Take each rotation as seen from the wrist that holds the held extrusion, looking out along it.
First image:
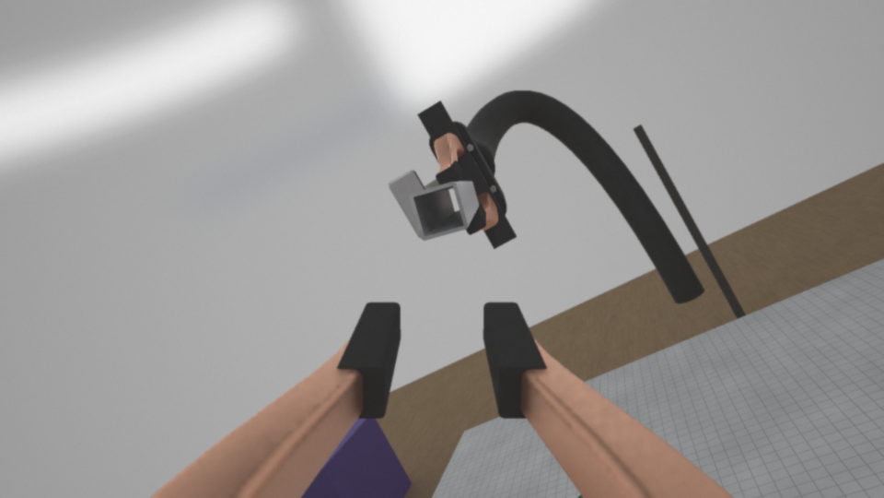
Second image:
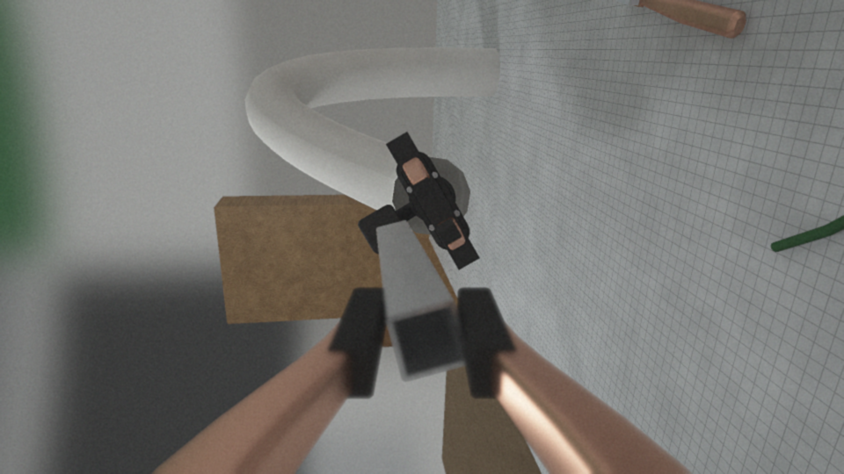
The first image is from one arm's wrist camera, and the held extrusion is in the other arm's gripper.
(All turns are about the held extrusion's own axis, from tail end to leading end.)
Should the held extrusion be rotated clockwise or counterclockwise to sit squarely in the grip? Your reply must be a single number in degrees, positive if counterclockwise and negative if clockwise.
-14
